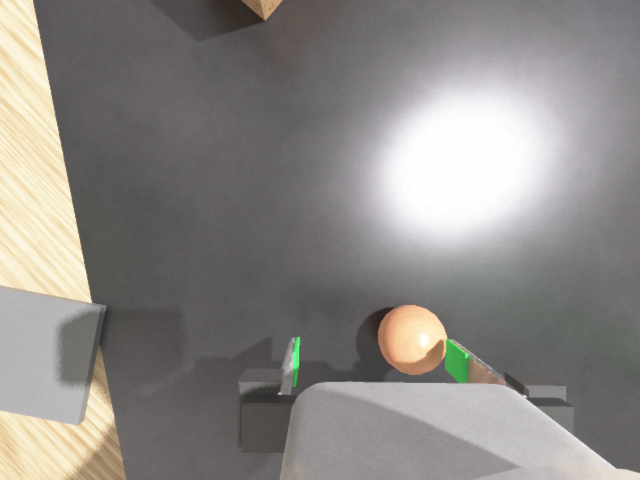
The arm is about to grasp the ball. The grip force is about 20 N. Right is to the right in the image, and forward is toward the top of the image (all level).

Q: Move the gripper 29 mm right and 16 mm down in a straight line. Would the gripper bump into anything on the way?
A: No.
